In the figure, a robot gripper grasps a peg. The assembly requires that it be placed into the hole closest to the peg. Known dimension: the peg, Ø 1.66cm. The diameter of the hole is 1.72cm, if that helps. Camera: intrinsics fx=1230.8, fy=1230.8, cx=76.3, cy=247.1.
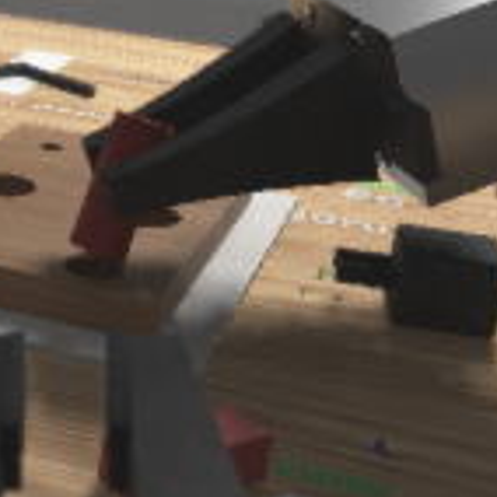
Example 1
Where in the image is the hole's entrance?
[95, 265]
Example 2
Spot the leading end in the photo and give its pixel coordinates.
[96, 251]
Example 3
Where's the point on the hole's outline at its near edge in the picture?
[93, 277]
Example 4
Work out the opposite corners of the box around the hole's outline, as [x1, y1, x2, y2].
[64, 253, 125, 277]
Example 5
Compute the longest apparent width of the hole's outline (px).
61
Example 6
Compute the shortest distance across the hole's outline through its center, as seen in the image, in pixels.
23
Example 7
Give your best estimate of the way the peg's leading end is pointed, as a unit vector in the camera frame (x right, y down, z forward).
[-0.34, 0.93, 0.14]
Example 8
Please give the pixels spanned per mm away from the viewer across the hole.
1.4
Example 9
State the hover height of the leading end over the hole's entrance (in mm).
4
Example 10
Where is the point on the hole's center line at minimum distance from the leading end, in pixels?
[96, 251]
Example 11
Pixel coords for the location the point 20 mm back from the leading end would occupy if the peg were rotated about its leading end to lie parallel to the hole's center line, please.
[104, 183]
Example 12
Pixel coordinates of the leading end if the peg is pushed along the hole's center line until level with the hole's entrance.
[95, 265]
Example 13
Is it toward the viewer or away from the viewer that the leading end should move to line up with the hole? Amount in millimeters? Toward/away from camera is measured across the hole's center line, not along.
Can't tell exactly from this view: somewhere between 8 mm toward and 4 mm away. I'd look again from closer, or from another side.
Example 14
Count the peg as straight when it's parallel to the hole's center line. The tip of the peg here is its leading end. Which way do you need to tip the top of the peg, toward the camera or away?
toward
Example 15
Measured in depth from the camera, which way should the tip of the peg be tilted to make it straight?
Away from the camera
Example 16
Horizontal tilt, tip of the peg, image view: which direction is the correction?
Right
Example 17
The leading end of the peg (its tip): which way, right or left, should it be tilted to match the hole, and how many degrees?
Right, 13.6°
